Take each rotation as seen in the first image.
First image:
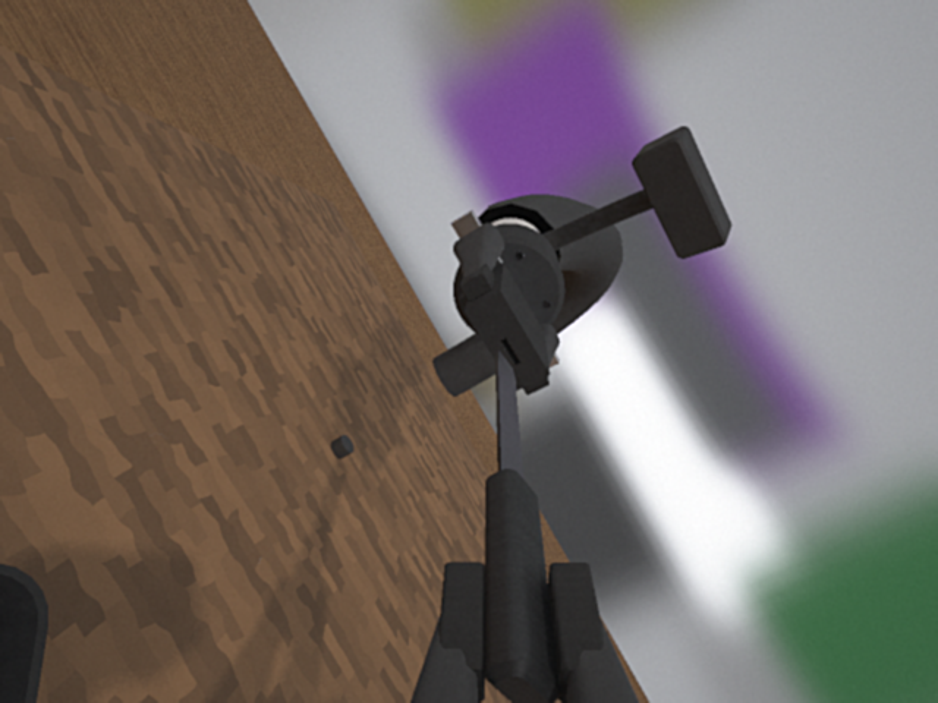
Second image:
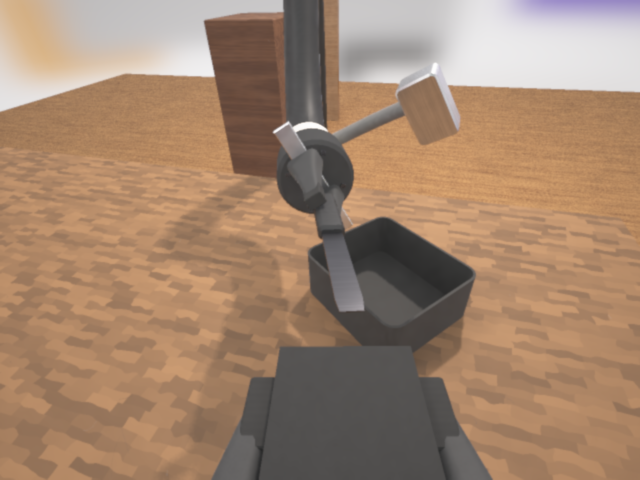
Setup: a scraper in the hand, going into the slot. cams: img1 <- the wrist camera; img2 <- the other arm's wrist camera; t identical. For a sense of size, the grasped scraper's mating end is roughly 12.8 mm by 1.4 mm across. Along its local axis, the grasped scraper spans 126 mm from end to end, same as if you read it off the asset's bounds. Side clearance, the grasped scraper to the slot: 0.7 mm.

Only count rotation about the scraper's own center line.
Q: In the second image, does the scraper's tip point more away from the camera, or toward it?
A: Toward
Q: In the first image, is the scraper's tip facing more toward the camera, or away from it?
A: Away
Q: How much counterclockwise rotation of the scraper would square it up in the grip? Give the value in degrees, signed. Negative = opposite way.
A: -32
